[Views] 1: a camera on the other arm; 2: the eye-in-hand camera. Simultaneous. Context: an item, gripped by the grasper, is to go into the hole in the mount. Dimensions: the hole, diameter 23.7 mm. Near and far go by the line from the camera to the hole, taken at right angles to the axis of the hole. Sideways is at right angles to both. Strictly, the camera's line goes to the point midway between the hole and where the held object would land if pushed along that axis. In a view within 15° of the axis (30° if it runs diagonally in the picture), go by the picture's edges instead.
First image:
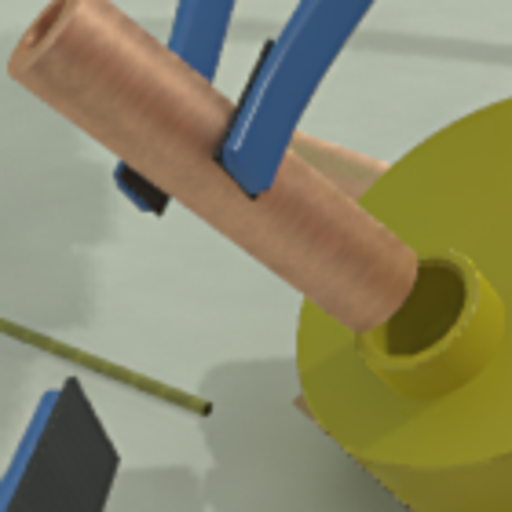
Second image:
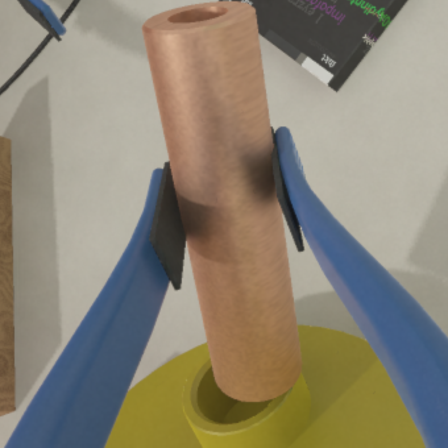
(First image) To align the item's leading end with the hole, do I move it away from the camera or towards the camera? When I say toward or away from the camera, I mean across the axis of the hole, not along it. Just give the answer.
towards

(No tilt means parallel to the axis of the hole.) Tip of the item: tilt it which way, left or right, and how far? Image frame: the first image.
8° to the left

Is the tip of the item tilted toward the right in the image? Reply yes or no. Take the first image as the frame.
yes

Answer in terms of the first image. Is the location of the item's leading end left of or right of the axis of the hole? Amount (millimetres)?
left, 3 mm

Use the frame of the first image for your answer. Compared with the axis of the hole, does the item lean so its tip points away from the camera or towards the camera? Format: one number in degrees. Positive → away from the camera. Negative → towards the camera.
-8

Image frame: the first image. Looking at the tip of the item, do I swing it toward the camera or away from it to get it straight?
Away
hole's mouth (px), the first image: [414, 307]
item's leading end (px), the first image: [379, 288]
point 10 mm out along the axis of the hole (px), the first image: [390, 280]
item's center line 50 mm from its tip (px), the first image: [205, 152]
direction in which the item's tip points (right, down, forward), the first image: [0.67, 0.54, 0.51]
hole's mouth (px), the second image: [238, 379]
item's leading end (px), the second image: [257, 366]
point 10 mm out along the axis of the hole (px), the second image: [224, 351]
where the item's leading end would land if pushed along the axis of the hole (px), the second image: [264, 379]
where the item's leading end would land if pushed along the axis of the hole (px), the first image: [390, 300]
